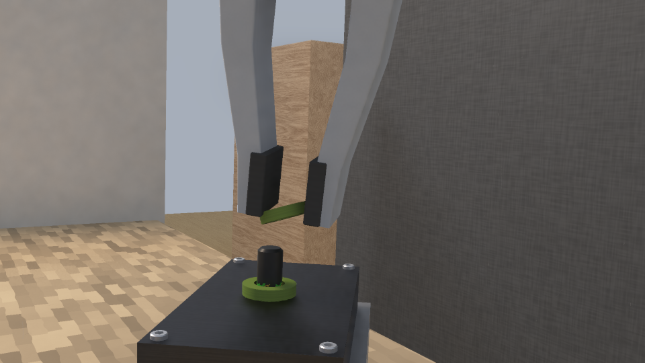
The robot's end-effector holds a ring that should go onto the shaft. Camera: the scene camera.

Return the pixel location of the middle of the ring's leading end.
[287, 218]
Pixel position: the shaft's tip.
[270, 247]
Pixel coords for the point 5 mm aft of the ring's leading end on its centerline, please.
[284, 207]
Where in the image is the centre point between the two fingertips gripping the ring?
[289, 213]
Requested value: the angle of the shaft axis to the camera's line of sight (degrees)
78.2 degrees
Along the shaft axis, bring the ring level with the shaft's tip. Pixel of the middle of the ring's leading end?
[286, 244]
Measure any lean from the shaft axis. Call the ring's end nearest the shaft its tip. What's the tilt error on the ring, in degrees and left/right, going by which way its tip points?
16.0° right
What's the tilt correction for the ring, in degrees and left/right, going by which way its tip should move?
16.0° left
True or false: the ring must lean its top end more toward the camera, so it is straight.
True
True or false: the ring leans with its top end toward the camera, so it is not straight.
False
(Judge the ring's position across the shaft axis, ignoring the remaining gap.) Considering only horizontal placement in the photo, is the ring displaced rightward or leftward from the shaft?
It's displaced rightward.
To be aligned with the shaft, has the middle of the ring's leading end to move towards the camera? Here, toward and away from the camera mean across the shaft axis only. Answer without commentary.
Yes
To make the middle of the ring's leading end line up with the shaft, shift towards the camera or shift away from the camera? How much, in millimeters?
Towards, 7 mm
